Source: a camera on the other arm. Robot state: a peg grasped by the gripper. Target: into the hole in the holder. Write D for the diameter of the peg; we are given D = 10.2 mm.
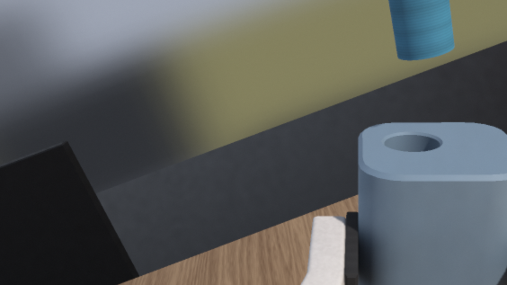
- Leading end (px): (425, 51)
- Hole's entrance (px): (412, 141)
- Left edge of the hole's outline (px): (384, 140)
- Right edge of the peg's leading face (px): (454, 46)
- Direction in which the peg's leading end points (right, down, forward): [0.21, 0.85, 0.48]
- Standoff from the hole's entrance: 16 mm
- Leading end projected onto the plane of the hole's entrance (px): (421, 137)
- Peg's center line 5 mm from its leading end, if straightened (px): (427, 22)

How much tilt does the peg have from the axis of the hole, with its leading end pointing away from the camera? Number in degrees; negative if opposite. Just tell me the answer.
+3

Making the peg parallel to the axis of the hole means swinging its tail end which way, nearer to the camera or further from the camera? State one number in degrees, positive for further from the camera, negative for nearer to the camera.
+3

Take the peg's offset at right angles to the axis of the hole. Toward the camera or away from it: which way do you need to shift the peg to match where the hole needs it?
Toward

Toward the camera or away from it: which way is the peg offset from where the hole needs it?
Away

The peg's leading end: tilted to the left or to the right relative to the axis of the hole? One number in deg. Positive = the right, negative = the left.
+11

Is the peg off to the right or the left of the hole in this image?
The right

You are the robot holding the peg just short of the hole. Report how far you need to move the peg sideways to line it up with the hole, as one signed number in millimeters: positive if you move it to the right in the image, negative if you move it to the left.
-2 mm
